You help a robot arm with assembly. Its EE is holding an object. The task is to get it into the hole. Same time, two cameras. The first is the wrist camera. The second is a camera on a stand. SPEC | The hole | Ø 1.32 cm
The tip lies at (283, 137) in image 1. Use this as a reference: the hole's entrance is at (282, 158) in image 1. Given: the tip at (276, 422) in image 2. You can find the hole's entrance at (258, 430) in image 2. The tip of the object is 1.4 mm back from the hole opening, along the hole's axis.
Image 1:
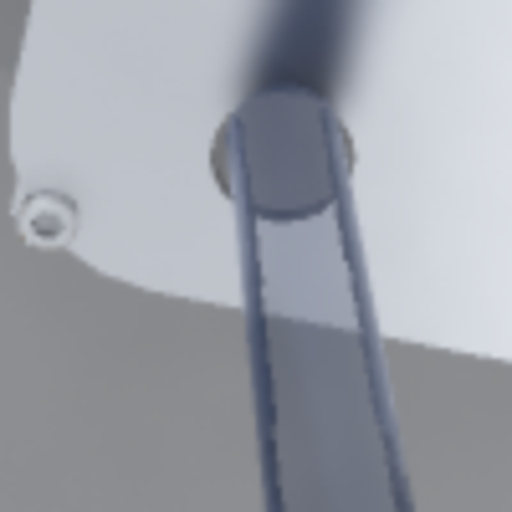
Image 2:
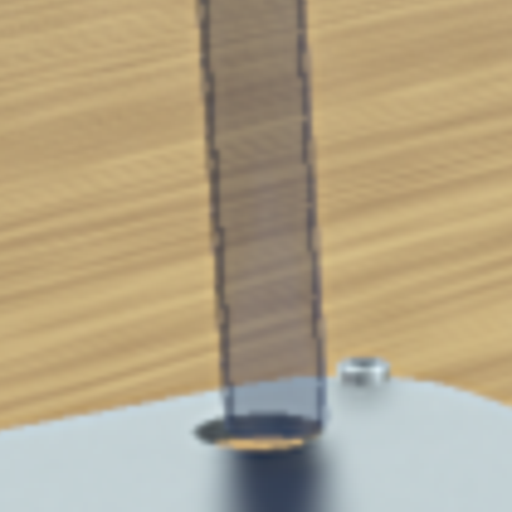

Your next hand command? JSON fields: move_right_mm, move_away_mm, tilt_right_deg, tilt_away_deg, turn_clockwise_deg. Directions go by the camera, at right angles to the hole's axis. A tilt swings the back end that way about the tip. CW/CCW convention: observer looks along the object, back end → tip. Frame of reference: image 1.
{"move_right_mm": 0.1, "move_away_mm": 2.7, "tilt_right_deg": -5, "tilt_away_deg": 4, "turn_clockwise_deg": 0}
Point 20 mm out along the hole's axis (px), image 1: (274, 259)
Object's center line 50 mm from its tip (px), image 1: (320, 382)
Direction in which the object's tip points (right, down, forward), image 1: [-0.18, -0.32, 0.93]
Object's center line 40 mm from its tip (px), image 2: (253, 38)
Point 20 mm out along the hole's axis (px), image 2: (252, 236)
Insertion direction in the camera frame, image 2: [0.01, 0.95, 0.32]
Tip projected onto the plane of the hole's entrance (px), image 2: (277, 435)
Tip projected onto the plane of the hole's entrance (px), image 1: (284, 131)
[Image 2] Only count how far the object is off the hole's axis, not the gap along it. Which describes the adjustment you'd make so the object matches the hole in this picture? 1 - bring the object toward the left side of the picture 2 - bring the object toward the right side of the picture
1
